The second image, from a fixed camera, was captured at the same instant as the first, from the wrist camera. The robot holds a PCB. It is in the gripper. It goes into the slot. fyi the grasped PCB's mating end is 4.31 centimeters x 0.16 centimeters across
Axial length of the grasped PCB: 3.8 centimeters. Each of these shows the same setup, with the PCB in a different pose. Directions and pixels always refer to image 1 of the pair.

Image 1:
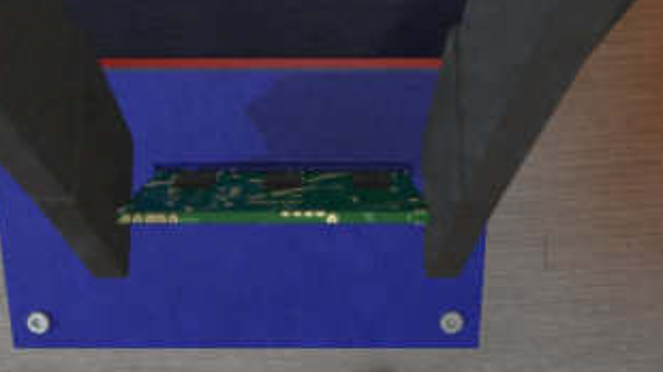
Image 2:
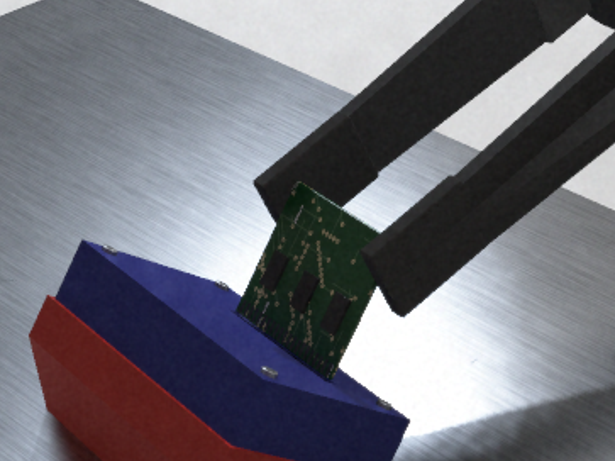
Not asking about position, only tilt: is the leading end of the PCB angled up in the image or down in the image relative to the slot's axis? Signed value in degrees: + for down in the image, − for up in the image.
0.0

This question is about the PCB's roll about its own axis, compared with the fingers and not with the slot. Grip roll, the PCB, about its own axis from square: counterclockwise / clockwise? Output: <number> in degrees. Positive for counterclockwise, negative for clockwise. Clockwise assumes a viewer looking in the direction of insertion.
0.0

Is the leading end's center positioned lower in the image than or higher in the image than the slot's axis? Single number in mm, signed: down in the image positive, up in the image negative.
0.0

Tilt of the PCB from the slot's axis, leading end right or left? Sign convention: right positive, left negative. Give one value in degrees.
0.0
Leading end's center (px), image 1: (283,174)
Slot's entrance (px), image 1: (283,173)
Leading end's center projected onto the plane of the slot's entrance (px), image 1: (283,173)

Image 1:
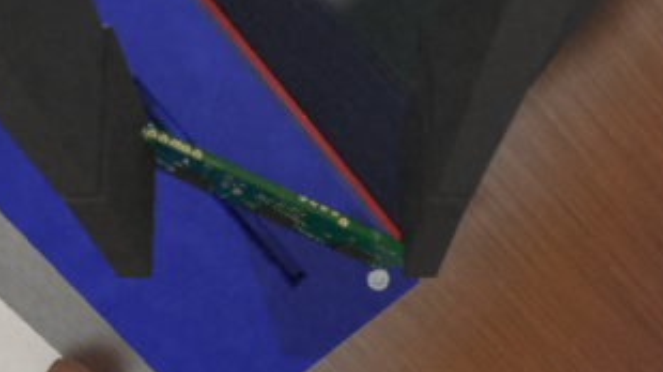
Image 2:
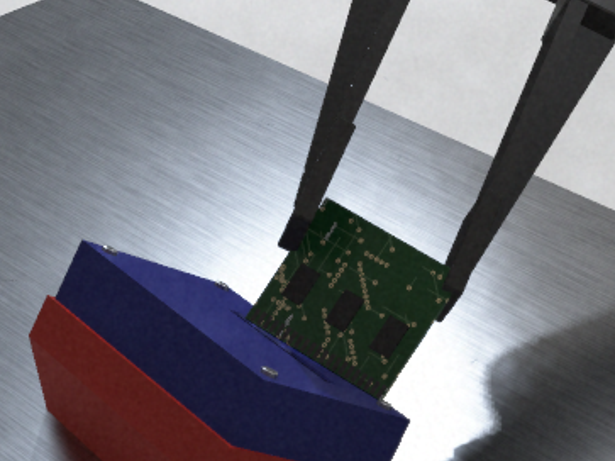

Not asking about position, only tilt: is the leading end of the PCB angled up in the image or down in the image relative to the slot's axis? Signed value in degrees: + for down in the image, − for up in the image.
14.4

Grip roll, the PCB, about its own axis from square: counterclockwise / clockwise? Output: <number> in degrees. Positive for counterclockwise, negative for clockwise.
-23.9

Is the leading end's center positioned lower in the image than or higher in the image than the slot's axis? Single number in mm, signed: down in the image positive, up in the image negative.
4.5

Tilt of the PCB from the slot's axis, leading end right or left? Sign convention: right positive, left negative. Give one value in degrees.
-8.5
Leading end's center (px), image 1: (265,213)
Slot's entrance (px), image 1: (217,187)
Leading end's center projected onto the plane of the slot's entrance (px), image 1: (265,212)

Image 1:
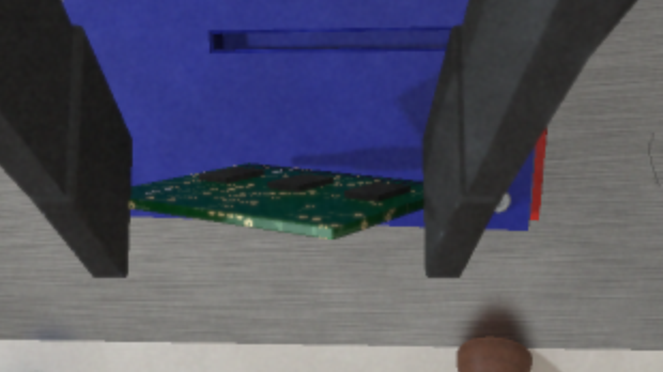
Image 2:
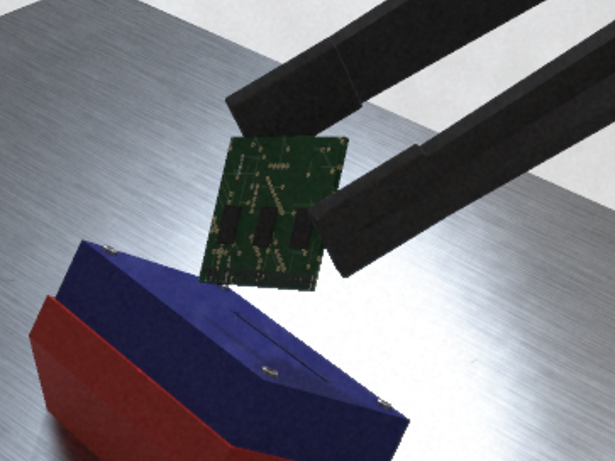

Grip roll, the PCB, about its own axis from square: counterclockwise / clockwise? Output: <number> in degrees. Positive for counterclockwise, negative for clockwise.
0.1

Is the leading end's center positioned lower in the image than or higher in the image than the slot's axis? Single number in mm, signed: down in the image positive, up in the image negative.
21.6

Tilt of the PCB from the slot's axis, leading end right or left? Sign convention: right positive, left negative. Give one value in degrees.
19.9
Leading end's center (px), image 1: (349,177)
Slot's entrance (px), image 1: (329,40)
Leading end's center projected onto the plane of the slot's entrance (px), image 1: (365,166)

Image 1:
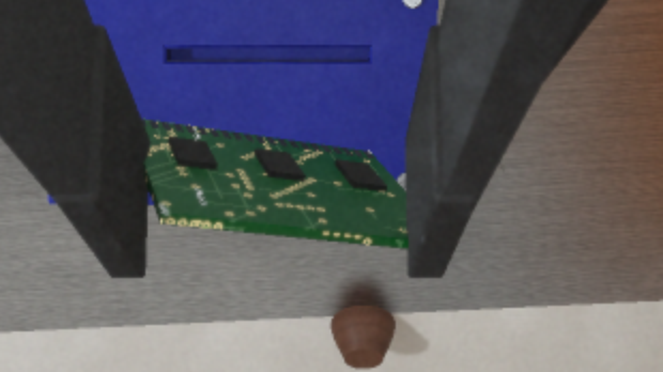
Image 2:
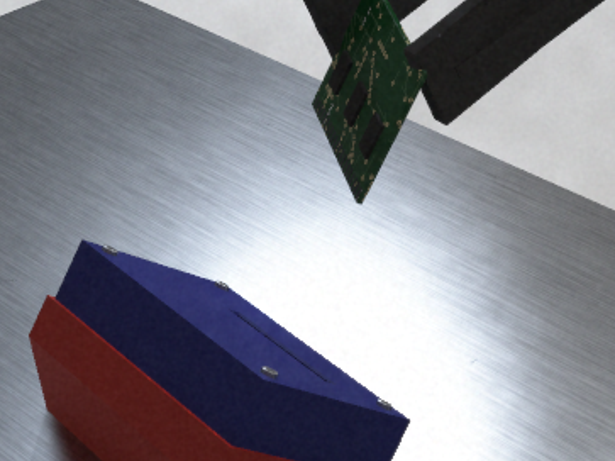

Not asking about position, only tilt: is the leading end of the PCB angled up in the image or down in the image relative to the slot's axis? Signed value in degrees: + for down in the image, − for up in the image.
-13.4

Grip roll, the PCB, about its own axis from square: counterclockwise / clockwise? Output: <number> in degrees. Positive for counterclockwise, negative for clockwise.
-14.0

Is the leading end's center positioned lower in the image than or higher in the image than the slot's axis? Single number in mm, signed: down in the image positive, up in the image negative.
11.8

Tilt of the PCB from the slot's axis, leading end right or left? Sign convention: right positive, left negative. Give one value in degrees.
-17.0
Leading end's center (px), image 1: (253,139)
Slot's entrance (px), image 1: (267,54)
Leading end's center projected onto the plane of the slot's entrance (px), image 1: (271,111)
